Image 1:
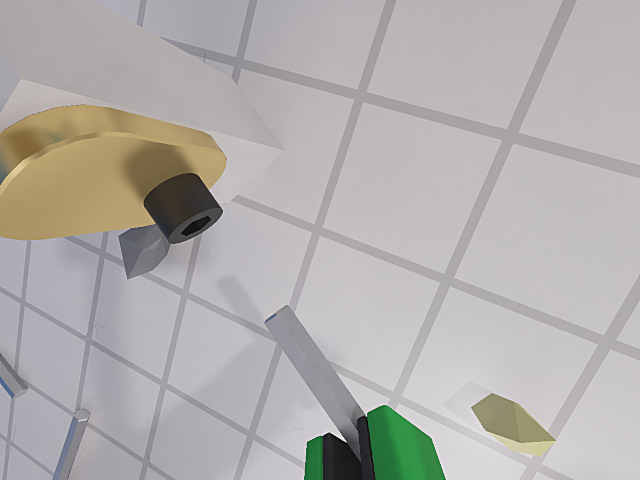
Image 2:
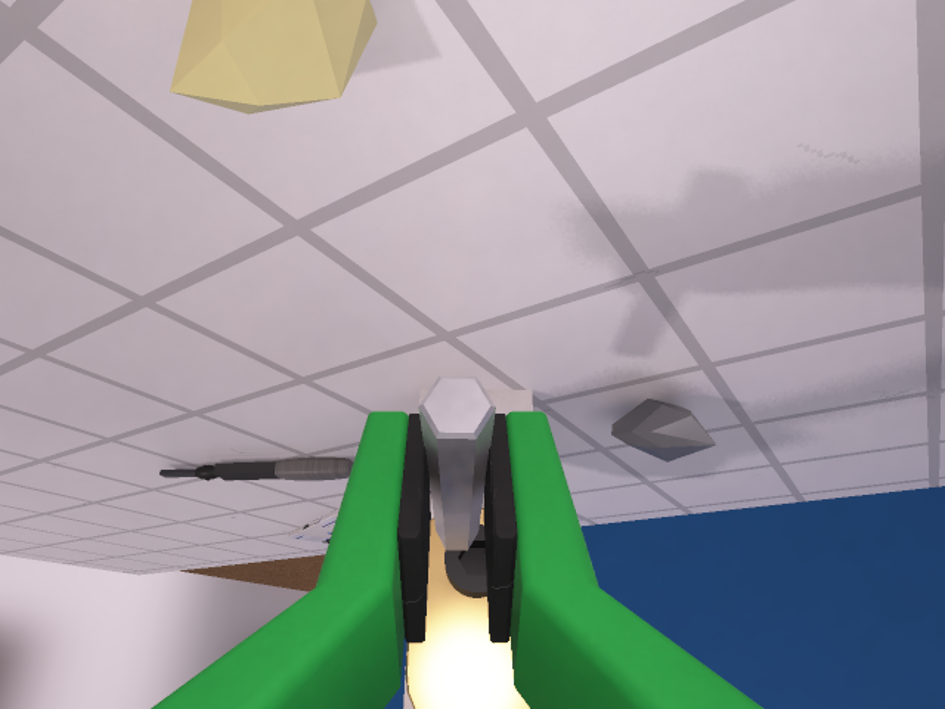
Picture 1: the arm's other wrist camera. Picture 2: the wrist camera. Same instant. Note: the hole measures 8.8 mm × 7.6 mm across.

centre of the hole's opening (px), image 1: [196, 226]
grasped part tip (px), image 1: [275, 312]
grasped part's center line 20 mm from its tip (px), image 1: [325, 383]
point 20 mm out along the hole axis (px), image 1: [242, 292]
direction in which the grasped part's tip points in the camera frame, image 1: [-0.58, -0.81, 0.07]
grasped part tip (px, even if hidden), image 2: [457, 531]
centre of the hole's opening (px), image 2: [477, 557]
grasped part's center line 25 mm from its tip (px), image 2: [457, 496]
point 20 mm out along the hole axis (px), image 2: [479, 540]
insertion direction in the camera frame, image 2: [0.00, 0.47, 0.89]
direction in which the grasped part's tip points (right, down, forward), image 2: [0.00, 0.47, 0.88]
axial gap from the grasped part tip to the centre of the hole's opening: 28.5 mm
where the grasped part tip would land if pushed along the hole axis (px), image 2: [457, 558]
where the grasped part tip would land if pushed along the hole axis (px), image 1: [207, 215]

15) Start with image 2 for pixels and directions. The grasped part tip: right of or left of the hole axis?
left

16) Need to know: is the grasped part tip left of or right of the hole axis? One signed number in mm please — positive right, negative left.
-4.5

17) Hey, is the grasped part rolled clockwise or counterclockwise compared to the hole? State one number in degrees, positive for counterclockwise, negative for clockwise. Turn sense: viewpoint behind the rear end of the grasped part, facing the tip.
0

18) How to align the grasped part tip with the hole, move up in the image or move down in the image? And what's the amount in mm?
0.2 mm up

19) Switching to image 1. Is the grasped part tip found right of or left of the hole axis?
right
